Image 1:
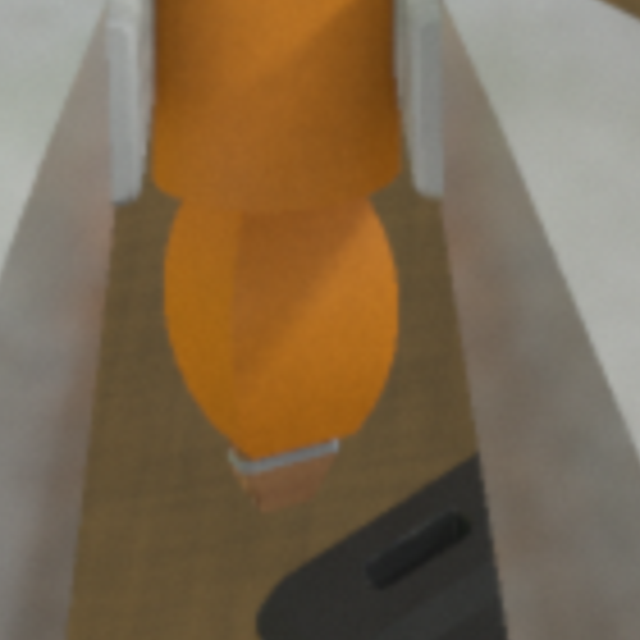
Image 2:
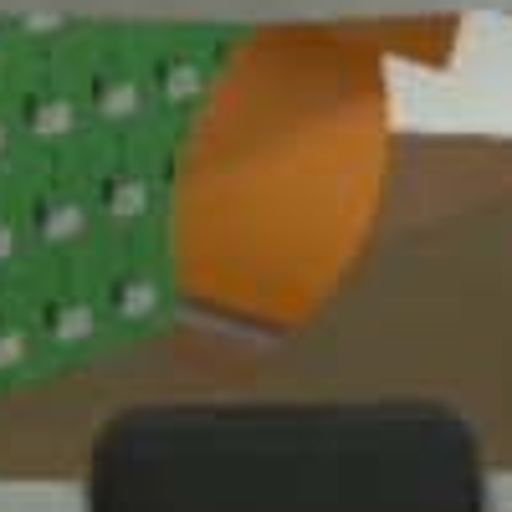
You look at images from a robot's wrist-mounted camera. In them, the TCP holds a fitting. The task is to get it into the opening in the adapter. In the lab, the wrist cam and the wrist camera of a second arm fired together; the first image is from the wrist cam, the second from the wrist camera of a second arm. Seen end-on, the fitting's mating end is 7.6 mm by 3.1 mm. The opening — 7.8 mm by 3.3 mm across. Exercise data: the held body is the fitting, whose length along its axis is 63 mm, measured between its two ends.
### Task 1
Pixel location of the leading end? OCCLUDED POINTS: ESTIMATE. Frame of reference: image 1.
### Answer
(283, 501)
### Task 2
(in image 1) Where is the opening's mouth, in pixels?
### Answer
(417, 547)
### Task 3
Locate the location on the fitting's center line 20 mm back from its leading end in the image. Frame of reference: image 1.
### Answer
(278, 227)
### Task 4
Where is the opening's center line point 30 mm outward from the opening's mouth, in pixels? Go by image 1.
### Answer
(280, 161)
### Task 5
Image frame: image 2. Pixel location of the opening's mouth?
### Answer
(274, 412)
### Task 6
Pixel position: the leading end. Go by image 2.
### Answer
(210, 380)
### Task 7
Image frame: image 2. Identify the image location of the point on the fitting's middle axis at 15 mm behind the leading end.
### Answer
(279, 165)
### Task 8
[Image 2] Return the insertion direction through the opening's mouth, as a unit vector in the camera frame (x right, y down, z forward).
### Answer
[0.02, 1.00, 0.03]
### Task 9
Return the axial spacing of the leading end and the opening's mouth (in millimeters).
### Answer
0.8
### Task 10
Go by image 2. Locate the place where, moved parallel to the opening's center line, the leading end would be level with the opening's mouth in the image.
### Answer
(210, 392)
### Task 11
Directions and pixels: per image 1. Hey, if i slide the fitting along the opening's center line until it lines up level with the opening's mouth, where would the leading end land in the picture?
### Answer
(287, 510)
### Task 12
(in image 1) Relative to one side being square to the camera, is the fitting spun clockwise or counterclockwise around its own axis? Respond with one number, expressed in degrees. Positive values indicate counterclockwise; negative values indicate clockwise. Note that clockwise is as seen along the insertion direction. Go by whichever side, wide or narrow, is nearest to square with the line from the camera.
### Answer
27
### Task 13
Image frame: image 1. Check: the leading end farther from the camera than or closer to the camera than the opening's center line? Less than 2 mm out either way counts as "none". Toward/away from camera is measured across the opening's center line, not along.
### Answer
Farther
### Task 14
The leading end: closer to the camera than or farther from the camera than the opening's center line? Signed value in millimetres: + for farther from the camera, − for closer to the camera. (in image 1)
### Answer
9.6
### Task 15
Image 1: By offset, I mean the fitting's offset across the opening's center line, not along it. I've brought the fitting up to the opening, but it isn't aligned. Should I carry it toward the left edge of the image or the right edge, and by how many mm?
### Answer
The right edge, 7.5 mm
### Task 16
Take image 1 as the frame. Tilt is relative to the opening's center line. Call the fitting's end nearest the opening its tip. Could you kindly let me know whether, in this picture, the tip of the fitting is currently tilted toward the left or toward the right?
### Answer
The tip is tilted toward the left.
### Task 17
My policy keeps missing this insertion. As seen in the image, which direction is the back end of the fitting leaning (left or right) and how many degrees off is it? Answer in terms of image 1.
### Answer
Right, 18 degrees
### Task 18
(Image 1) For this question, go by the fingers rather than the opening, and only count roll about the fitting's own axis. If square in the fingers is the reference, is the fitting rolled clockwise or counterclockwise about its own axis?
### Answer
Counterclockwise
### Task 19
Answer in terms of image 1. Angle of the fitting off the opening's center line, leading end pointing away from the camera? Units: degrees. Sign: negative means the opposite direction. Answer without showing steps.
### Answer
-6
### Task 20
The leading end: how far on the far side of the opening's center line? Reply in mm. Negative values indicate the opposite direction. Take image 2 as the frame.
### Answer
11.4
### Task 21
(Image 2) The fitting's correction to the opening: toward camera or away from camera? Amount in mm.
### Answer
Toward camera, 11.4 mm.
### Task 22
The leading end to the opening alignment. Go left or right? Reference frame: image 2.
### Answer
Right
